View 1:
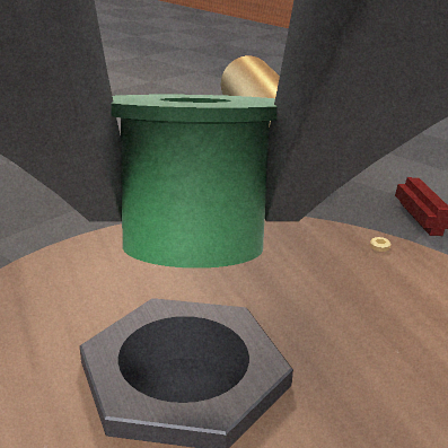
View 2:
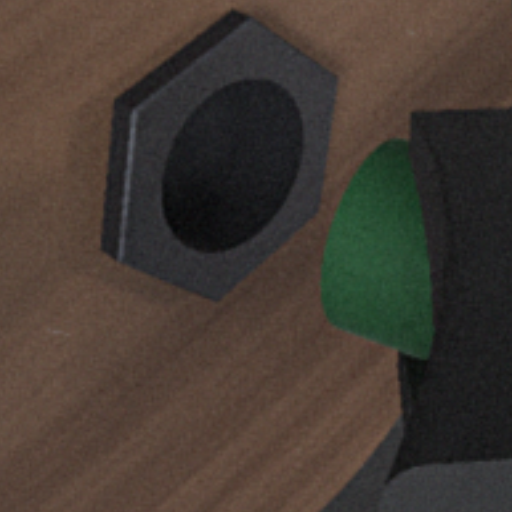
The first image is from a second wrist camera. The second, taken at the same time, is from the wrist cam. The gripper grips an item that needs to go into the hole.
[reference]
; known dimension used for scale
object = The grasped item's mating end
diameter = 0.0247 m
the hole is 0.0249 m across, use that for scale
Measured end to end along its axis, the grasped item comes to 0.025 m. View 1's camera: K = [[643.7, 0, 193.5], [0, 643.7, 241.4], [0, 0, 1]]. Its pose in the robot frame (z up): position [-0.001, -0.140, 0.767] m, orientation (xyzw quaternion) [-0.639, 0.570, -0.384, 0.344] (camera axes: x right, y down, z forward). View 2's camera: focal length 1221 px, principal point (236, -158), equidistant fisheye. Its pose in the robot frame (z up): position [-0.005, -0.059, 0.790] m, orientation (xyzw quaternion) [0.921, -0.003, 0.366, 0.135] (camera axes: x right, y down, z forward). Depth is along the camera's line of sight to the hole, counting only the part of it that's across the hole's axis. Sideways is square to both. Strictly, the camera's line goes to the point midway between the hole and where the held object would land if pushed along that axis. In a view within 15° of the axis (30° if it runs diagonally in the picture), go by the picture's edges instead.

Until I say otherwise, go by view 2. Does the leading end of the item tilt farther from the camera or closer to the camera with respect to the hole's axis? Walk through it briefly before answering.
If it were straight, the item would be seen about 55° from end-on
It's seen about 67° from end-on
Its back end leans 67 - 55 = 12° farther from the camera, so its leading end points closer to the camera
Answer: closer
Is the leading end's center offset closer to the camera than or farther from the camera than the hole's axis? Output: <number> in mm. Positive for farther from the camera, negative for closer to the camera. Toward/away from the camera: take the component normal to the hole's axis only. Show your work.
View 2: leading end at (373, 234), hole at (235, 167)
View 1: leading end at (192, 246), hole at (183, 355)
Let g be the gap along the axis, d the offset away from view 2's camera, and s the offset downward in view 2
s ≈ -0.4 mm
In view 2 it looks 18.8 mm out along the axis: 0.74 g + 0.68 d = 18.8
In view 1 it looks 1.8 mm across the axis (right is positive): 0.65 d + 0.76 s = 1.8
Solving: g = 22.4 mm, d = 3.2 mm
Answer: 3.2
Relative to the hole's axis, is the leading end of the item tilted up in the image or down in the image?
down
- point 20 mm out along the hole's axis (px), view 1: (182, 266)
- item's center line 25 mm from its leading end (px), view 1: (195, 101)
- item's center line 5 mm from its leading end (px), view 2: (409, 246)
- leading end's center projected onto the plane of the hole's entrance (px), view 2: (251, 172)
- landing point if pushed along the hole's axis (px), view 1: (192, 346)
